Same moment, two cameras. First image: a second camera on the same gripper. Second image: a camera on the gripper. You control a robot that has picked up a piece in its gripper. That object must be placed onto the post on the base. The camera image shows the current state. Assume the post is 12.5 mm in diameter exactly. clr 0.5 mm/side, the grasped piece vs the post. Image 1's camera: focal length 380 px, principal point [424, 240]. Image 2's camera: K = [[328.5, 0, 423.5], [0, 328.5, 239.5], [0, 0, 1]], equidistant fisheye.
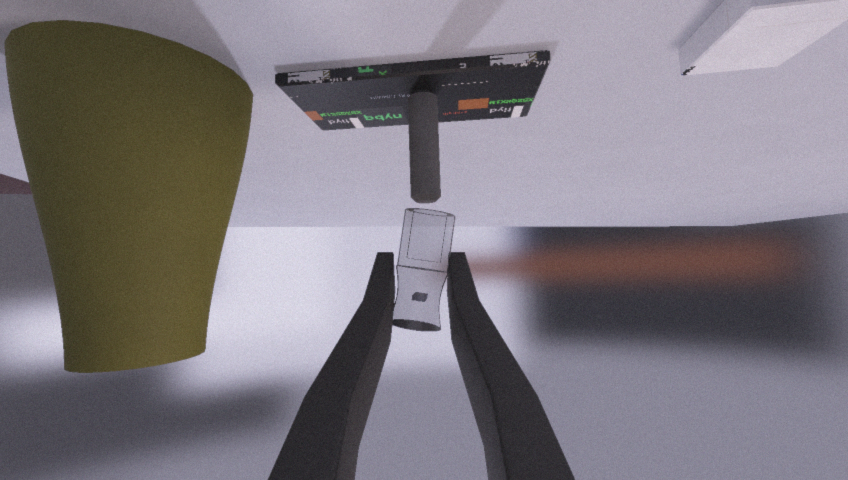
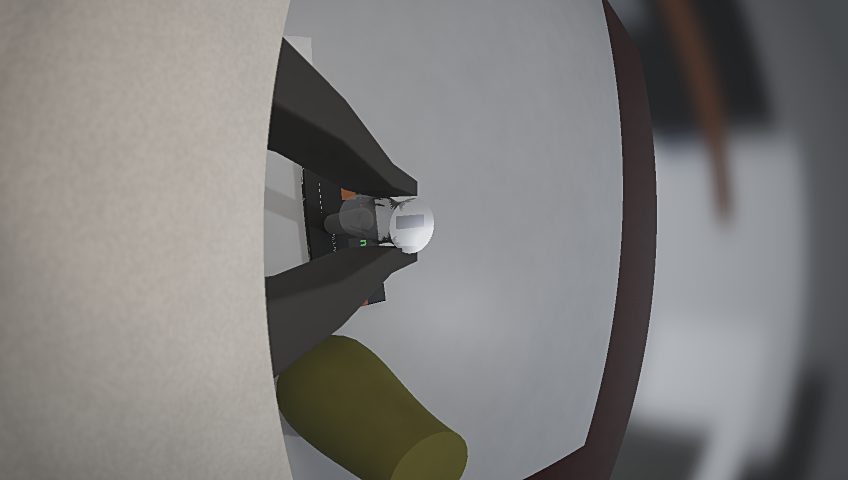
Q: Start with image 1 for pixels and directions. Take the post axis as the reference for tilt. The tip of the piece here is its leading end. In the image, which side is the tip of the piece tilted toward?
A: Right
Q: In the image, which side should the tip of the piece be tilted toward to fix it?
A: Left
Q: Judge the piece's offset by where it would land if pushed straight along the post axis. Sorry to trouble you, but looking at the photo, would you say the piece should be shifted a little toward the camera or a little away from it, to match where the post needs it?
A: away
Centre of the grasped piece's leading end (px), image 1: [430, 212]
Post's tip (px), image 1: [425, 201]
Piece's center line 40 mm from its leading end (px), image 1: [416, 314]
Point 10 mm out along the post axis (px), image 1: [426, 225]
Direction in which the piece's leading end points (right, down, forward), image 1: [0.14, -0.99, 0.04]
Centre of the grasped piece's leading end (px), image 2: [357, 215]
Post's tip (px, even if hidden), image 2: [364, 219]
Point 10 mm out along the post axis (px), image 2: [374, 217]
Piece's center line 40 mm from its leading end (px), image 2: [406, 224]
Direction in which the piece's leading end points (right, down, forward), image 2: [-0.63, -0.15, 0.76]
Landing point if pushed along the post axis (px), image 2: [352, 216]
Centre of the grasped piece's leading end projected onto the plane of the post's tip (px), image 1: [429, 198]
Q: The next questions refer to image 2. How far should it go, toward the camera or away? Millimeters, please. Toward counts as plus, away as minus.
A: -6.5 mm
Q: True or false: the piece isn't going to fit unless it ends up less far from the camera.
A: False
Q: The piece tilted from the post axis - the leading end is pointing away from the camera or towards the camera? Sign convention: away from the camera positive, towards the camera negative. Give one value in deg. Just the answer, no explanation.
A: -1
